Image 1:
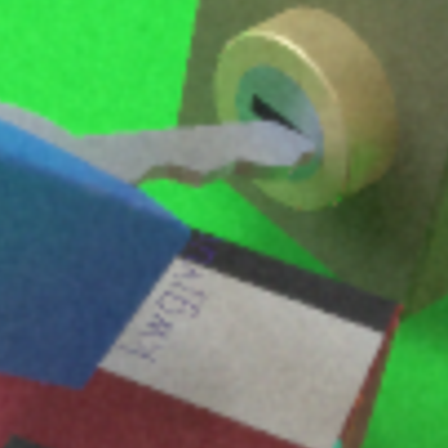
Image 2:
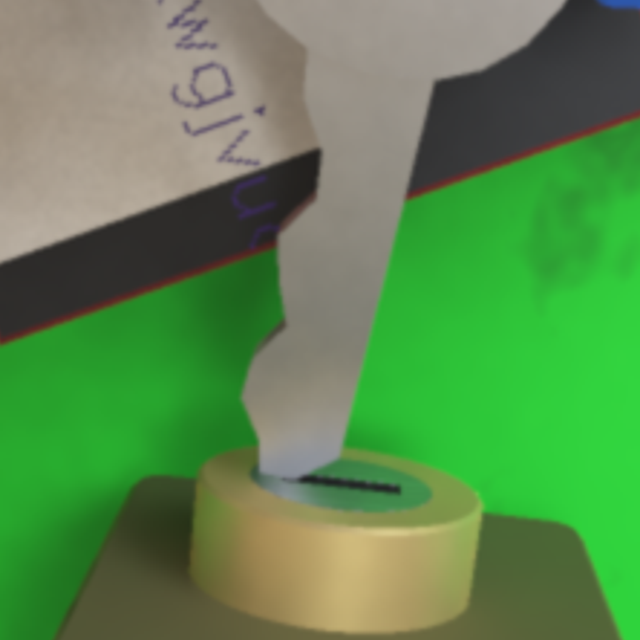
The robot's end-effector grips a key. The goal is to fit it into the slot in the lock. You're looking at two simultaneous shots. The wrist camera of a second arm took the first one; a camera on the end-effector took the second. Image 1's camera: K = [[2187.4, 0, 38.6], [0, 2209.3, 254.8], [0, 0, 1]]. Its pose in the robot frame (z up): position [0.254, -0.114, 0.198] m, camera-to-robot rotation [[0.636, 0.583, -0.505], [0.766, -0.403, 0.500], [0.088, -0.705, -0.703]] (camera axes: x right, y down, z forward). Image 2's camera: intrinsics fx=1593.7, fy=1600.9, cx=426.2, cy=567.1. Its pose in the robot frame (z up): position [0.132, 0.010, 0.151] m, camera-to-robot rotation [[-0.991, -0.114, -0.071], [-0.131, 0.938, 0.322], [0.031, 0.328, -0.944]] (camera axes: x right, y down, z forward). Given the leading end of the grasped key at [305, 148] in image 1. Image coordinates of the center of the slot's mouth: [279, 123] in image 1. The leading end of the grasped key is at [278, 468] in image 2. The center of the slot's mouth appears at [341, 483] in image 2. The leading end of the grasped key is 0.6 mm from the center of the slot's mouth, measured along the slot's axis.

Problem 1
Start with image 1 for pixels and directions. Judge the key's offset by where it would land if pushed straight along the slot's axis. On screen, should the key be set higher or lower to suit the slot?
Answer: higher

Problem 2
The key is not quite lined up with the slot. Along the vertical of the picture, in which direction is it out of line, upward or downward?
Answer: Downward

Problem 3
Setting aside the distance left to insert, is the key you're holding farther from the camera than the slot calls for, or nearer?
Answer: Nearer

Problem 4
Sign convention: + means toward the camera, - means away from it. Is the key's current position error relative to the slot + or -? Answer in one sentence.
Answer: The error is +.

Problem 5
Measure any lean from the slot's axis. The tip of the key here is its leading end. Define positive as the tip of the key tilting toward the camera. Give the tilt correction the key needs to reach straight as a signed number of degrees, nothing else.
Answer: 11.8

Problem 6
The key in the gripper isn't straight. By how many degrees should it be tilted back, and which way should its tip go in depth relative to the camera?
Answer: 11.8°, tip toward the camera
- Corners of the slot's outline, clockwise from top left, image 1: [253, 92], [309, 137], [305, 154], [250, 110]
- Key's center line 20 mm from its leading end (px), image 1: [185, 160]
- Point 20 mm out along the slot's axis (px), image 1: [156, 188]
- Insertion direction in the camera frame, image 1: [0.77, -0.40, 0.50]
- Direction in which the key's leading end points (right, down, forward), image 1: [0.76, -0.10, 0.64]
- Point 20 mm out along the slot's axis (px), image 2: [371, 234]
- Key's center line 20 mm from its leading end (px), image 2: [328, 247]
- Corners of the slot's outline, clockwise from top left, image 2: [283, 471], [400, 485], [400, 495], [281, 481]
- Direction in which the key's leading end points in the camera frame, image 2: [-0.24, 0.77, 0.59]
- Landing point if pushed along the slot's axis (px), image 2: [277, 476]
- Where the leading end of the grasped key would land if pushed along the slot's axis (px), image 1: [309, 146]

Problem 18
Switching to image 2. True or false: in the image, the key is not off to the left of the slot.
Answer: False

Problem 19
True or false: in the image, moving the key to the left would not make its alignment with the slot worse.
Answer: False
